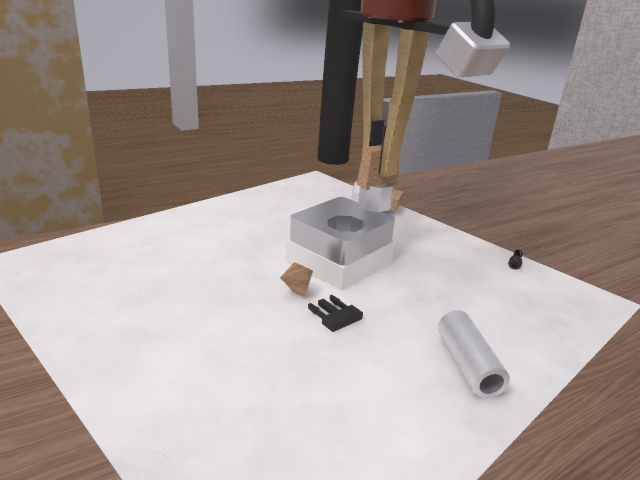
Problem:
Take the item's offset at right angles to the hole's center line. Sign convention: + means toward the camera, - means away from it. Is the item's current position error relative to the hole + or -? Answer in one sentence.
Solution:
The error is -.

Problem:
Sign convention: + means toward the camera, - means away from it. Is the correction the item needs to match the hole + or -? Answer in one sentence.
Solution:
The correction is +.

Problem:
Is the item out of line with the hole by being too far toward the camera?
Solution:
No

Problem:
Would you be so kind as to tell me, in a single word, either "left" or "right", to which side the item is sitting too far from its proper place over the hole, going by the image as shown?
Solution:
right

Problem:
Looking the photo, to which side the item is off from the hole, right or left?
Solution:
Right
